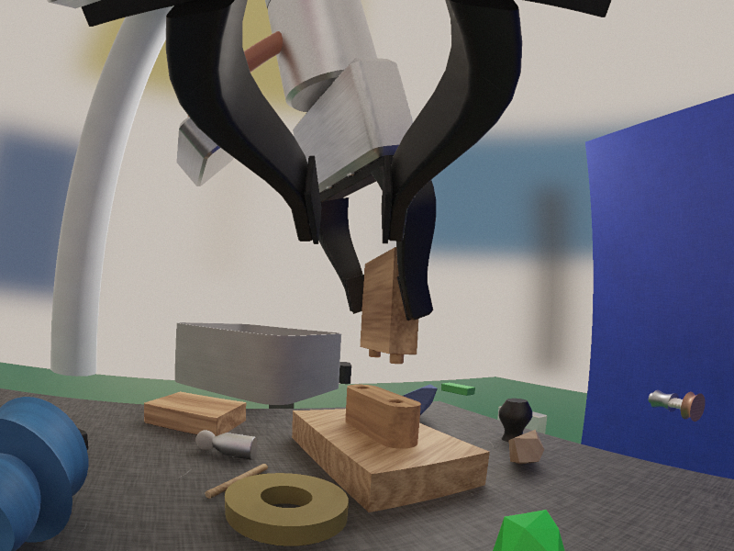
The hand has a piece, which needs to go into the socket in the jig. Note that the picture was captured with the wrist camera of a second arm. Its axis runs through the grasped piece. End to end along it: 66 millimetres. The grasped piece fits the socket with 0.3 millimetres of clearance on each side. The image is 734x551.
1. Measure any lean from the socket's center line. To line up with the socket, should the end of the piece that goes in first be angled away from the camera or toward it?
away

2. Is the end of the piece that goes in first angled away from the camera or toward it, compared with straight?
toward

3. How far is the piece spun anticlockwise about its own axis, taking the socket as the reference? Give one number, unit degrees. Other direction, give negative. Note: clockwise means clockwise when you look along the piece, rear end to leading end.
-12.4

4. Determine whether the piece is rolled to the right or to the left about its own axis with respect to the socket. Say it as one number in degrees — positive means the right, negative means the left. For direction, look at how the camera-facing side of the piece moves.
-12.4

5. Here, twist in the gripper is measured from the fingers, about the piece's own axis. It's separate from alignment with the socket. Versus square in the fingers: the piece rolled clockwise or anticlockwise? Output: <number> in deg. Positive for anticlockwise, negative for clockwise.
-12.5

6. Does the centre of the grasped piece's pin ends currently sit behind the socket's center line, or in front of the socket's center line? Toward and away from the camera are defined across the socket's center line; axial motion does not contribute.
In front
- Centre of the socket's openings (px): [377, 393]
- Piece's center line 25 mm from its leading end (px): [386, 321]
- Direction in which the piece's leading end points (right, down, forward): [-0.06, 0.99, -0.13]
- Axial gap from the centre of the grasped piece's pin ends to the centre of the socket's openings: 24 mm
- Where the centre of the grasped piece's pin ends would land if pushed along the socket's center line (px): [382, 397]
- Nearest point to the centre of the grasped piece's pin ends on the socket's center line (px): [380, 358]
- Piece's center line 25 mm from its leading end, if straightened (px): [386, 321]
